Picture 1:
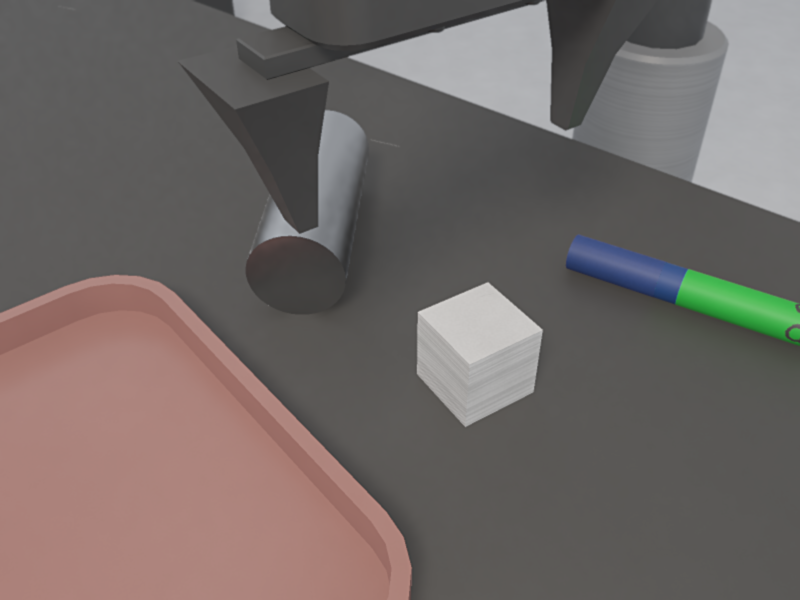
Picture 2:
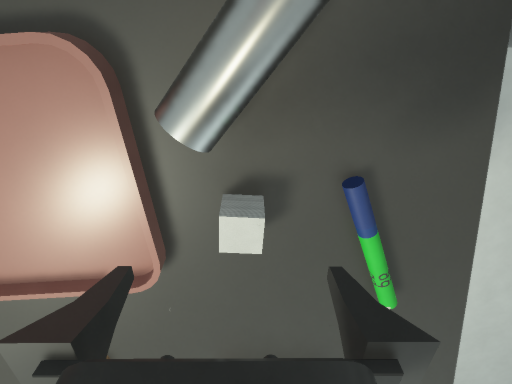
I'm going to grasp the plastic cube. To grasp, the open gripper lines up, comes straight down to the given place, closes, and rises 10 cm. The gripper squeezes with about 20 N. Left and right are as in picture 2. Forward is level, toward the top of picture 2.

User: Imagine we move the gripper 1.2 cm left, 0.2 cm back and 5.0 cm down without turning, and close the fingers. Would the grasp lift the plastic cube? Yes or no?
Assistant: No
